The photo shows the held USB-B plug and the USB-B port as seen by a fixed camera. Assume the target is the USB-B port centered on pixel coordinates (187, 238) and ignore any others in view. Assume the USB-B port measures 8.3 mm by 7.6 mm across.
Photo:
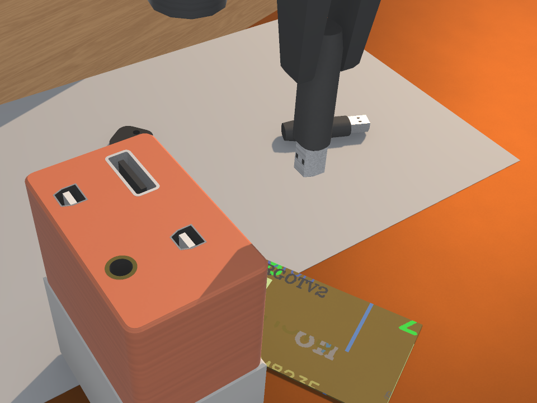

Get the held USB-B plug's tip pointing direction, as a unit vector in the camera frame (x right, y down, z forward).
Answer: [-0.05, 0.75, 0.66]

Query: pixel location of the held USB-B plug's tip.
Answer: [307, 169]

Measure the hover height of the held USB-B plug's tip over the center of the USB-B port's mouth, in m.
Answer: 0.0097 m

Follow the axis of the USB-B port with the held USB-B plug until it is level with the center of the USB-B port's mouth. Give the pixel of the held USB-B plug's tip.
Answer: [305, 191]

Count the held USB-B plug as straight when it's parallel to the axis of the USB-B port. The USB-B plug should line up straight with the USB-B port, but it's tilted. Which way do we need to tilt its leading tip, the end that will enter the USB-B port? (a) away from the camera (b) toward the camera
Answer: a

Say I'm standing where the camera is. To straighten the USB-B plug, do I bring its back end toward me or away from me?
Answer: Toward

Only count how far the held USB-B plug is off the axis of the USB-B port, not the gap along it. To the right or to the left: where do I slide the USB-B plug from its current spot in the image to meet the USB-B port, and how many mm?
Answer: To the left, 36.9 mm

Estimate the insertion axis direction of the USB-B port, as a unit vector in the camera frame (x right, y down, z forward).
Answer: [-0.05, 0.73, 0.68]

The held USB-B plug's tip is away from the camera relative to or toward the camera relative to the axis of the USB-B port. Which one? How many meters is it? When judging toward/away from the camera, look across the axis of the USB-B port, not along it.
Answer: Away, 0.0239 m

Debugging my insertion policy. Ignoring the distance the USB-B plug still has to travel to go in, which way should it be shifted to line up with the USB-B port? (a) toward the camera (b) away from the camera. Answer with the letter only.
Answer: a

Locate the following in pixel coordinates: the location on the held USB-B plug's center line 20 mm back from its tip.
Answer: [313, 118]
